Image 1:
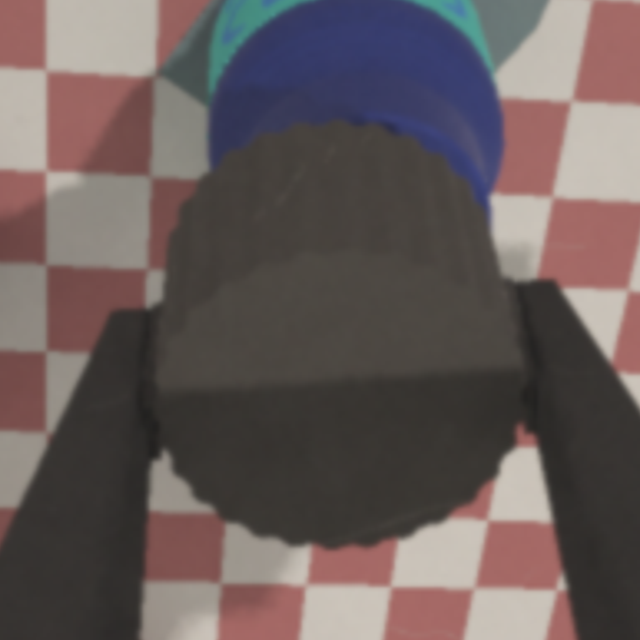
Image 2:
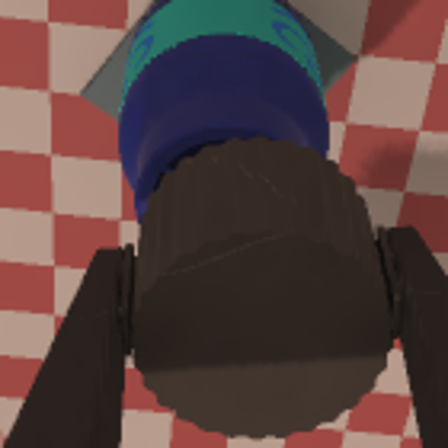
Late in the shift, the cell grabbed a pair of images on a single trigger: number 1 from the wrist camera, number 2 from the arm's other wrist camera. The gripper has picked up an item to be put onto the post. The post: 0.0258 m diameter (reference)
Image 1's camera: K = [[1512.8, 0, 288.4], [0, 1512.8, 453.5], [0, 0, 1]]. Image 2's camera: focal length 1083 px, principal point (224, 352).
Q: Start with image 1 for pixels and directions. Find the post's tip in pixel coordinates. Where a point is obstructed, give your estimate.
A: (364, 233)
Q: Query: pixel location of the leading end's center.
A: (330, 270)
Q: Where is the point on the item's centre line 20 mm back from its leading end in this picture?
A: (338, 393)
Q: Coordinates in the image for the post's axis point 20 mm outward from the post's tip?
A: (377, 346)
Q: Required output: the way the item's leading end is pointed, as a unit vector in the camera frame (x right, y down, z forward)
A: [-0.01, -0.62, 0.78]
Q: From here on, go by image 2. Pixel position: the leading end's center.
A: (254, 241)
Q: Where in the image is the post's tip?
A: (225, 206)
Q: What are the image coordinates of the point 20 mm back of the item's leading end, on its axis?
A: (261, 330)
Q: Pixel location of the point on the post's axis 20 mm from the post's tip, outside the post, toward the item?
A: (228, 288)
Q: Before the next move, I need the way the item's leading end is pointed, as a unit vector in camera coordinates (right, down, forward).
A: [-0.01, -0.62, 0.78]
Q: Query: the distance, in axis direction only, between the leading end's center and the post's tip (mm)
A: 8 mm
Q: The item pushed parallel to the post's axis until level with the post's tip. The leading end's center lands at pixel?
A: (252, 210)
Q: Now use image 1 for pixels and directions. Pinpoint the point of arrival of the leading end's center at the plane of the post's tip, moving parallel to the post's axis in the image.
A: (327, 228)
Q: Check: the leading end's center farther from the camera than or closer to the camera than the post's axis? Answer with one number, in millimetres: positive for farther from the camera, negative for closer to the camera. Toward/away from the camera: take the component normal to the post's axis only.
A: -1
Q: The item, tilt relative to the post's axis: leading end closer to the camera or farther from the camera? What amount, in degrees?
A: 0.0°
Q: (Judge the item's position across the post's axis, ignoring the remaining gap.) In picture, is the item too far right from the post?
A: No
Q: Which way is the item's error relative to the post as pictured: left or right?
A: Left
